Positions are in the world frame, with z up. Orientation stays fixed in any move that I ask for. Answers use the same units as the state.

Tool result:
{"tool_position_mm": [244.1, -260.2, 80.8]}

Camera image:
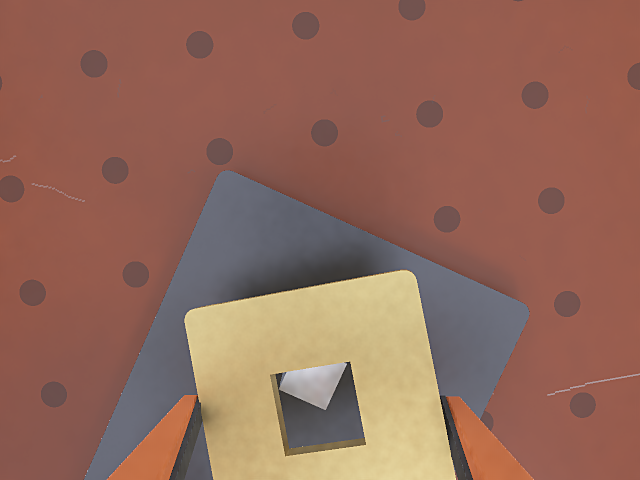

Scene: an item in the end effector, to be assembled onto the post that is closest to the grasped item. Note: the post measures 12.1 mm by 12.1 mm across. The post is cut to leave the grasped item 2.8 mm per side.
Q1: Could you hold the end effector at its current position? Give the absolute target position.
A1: [244.1, -260.2, 80.8]
